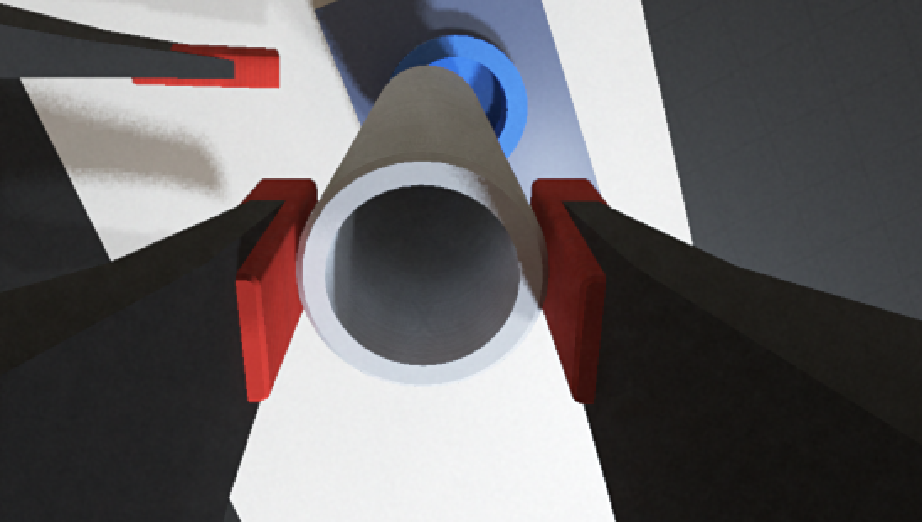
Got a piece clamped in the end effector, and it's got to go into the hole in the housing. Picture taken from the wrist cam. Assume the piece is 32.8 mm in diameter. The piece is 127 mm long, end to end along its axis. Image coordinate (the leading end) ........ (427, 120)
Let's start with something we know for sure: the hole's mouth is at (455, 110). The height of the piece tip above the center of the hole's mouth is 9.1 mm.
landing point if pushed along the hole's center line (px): (427, 115)
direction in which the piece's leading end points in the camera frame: [0.02, -0.32, 0.95]
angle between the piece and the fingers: 2°
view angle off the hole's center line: 9°

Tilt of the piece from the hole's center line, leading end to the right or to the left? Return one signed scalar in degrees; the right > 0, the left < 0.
0
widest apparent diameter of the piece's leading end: 107 px
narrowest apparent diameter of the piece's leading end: 106 px
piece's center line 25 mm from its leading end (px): (427, 135)

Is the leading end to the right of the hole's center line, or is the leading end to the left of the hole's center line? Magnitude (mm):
8.6 mm left

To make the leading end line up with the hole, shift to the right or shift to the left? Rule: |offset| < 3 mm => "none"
right

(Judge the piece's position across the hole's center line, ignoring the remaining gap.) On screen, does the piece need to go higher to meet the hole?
Yes

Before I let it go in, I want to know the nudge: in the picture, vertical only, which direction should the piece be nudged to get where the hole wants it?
Up
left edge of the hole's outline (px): (402, 110)
